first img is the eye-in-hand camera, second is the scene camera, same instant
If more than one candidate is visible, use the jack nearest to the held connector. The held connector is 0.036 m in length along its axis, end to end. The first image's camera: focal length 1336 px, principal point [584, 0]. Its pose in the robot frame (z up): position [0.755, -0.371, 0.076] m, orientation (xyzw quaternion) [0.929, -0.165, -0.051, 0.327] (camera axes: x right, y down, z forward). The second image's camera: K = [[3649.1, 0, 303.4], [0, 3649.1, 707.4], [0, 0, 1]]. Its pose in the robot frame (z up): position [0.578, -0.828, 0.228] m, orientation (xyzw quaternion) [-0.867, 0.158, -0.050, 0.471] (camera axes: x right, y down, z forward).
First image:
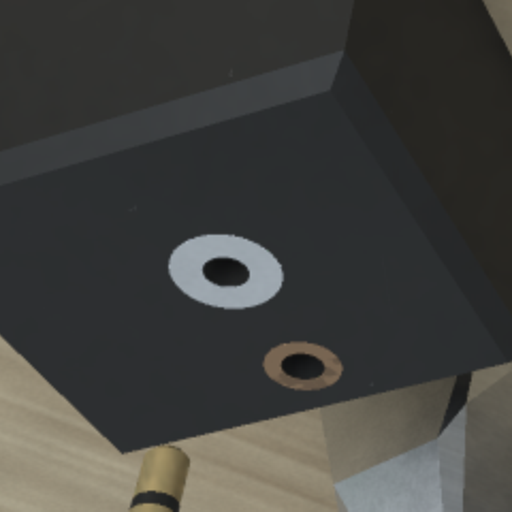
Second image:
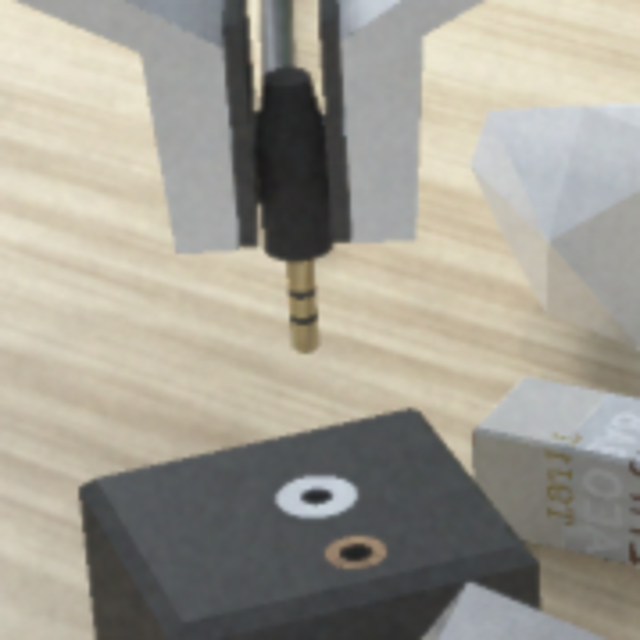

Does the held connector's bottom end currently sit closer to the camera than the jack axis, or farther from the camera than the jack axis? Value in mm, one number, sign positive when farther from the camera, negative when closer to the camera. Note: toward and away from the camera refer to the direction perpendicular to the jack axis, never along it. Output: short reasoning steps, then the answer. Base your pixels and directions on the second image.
The second image: tip at [306, 348], jack at [316, 496]
The first image: tip at [168, 454], jack at [226, 272]
Let g be the gap along the axis, d the offset away from the second image's camera, and s the offset to the right in the second image
s ≈ 0.0 mm
In the second image it looks 18.2 mm out along the axis: 0.86 g + 0.5 d = 18.2
In the first image it looks 14.2 mm out along the axis: 0.78 g - 0.58 d - 0.23 s = 14.2
Solving: g = 19.9 mm, d = 2.2 mm
=> 2.2
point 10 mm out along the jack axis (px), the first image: [202, 365]
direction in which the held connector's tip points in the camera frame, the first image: [-0.01, -0.62, 0.78]
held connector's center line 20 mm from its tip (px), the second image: [295, 201]
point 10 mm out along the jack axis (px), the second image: [311, 427]
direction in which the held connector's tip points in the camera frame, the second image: [0.06, 0.83, 0.55]
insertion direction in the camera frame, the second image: [0.06, 0.83, 0.55]
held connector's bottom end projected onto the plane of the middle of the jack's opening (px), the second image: [315, 487]
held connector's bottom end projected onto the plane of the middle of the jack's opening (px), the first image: [220, 255]
